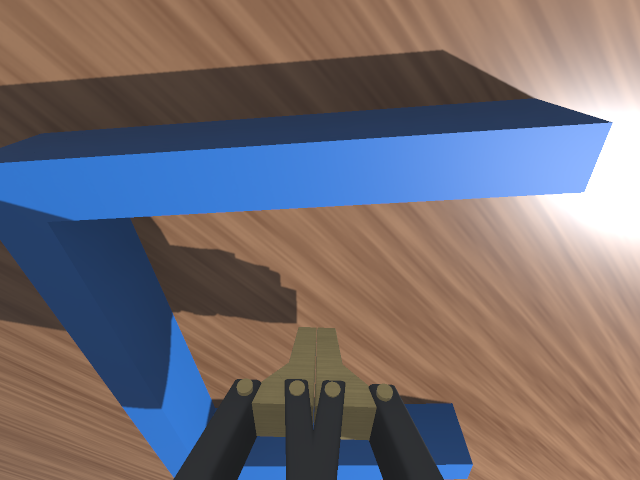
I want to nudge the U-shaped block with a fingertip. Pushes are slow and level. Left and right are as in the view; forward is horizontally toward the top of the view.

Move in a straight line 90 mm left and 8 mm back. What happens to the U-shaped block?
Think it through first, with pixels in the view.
The push goes from (316, 344) to (88, 354).
In the view, it goes mostly left.
The center of mass is at (251, 347).
The push's line passes through the center of mass.
Pushing left, through the center of mass, slides it with almost no turn.
Answer: It slides along with almost no turn.

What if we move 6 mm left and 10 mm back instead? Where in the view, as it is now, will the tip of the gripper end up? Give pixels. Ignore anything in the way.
(300, 360)

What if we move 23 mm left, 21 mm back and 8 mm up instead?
(257, 394)

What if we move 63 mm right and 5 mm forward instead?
(489, 337)

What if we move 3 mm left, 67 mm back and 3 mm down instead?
(311, 429)

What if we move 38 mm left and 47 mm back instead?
(233, 411)

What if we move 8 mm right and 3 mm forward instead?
(336, 339)
